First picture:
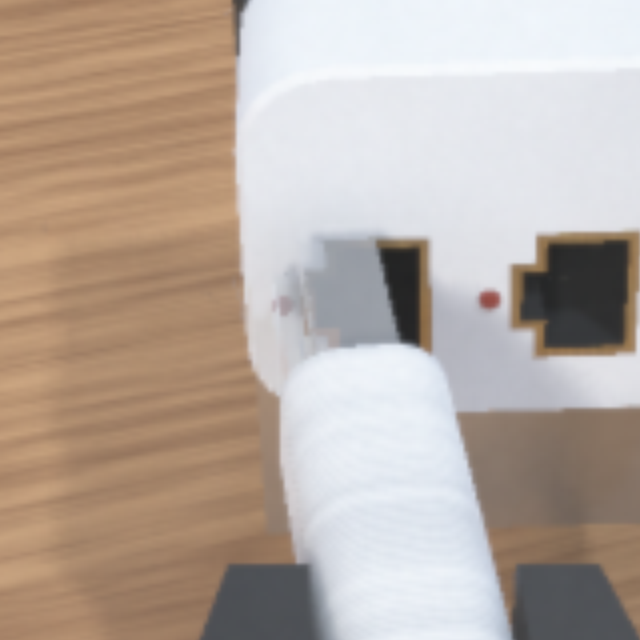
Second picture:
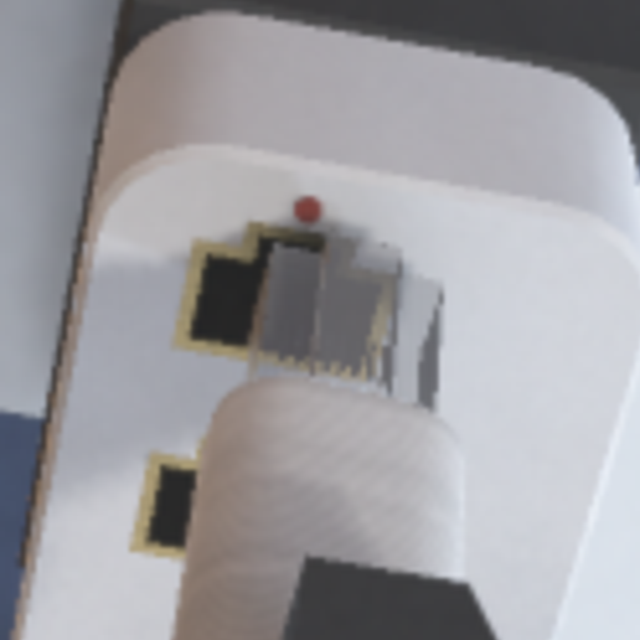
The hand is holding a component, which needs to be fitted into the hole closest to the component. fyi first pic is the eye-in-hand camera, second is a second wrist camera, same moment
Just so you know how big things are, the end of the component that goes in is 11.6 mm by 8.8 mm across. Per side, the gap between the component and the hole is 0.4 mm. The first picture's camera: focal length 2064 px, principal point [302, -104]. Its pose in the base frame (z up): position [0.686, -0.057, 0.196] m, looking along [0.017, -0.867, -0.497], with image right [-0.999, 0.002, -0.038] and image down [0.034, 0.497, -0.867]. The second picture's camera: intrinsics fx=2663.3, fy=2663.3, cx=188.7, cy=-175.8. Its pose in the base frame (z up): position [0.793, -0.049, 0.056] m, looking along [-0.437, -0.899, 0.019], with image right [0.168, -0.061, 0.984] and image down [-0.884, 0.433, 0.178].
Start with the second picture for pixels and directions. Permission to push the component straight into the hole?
Not yet. Swing the component's back end 3° right and 7° towards the camera, pivoting on its tip. Roll it 2° counterclockwise, as seen from its back end. Shift the component 4.3 mm left and 3.2 mm away from the camera. Then slide it straight in.
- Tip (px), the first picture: [335, 288]
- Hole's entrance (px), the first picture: [379, 301]
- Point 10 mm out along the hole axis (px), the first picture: [383, 379]
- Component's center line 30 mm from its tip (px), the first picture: [391, 559]
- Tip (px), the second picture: [348, 296]
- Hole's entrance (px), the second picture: [284, 311]
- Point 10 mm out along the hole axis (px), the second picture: [280, 402]
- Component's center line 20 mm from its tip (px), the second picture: [325, 518]
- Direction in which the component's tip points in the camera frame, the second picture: [0.12, -0.53, 0.84]
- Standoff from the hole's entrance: 2.4 mm
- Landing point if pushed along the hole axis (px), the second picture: [348, 275]
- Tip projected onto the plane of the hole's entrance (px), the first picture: [334, 270]
